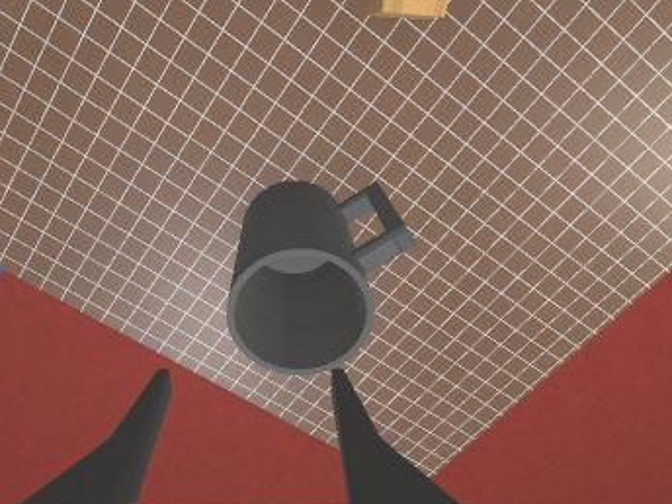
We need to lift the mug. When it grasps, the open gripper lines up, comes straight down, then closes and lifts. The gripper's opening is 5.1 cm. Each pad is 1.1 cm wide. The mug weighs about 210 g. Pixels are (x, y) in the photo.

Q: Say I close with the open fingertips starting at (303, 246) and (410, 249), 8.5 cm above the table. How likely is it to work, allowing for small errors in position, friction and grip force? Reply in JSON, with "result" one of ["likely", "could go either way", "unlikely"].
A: {"result": "unlikely"}
